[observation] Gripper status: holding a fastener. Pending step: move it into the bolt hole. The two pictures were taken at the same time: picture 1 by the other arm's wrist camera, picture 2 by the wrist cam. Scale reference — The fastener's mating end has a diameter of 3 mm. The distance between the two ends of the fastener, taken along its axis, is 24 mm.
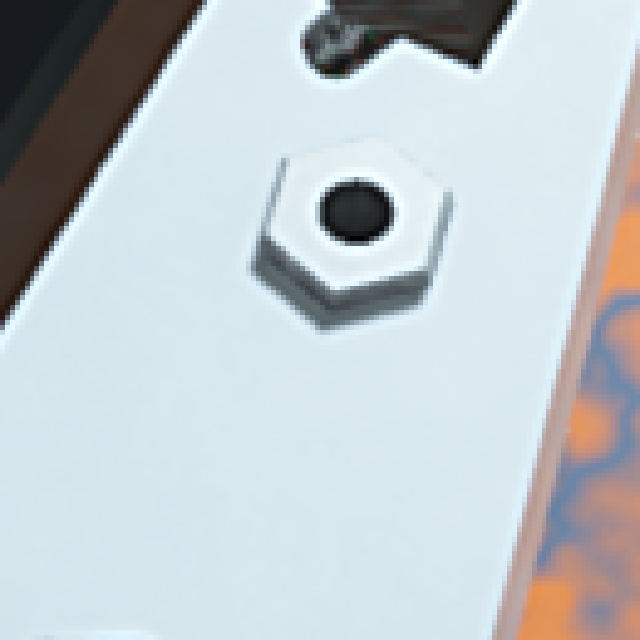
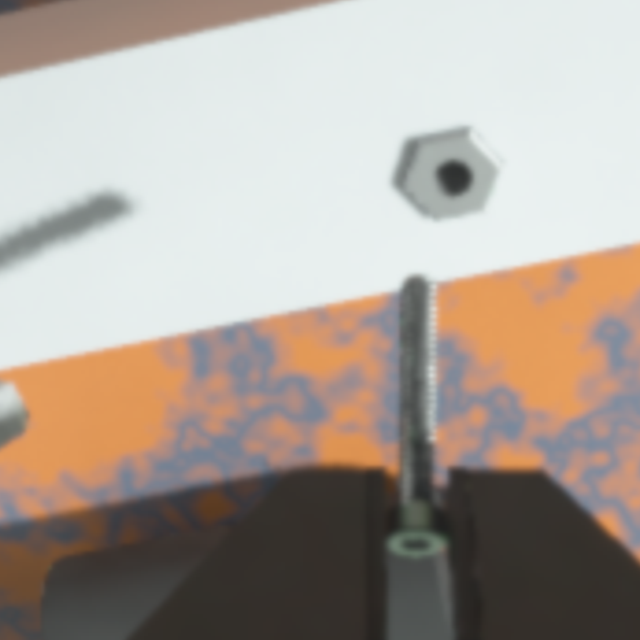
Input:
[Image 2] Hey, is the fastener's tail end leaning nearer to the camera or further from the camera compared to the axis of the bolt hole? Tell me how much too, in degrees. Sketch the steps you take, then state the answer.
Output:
If it were straight, the fastener would be seen about 28° from end-on
It's seen about 55° from end-on
Its tail end leans 55 - 28 = 27° further from the camera, so its tip points nearer to the camera
So: further, 27 deg
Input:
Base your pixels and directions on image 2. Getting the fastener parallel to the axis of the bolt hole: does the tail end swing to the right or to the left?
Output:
right
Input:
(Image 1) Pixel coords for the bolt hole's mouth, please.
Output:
(356, 212)
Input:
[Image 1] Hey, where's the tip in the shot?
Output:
(331, 48)
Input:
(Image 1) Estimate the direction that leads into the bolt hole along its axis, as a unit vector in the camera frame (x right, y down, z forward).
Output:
[-0.09, 0.53, 0.84]
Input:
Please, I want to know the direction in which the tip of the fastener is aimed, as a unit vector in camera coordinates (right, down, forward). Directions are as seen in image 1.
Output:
[-0.47, 0.29, 0.83]
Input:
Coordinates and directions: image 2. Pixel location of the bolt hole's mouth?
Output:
(453, 178)
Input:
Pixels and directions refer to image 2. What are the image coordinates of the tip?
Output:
(418, 283)
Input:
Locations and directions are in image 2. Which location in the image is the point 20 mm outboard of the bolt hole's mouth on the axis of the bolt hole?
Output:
(463, 282)
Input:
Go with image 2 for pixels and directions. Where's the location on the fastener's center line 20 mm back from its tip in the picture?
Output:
(416, 499)
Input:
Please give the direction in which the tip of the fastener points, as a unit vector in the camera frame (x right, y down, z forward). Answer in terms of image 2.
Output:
[0.02, -0.90, 0.44]
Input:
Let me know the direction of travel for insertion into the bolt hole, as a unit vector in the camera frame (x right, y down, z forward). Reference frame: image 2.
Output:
[0.00, -0.61, 0.79]
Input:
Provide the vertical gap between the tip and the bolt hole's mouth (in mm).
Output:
19.4 mm
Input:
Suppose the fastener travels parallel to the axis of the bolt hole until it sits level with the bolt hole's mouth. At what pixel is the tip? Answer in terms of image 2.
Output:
(412, 182)
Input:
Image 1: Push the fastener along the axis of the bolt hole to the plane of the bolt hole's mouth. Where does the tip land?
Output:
(327, 276)
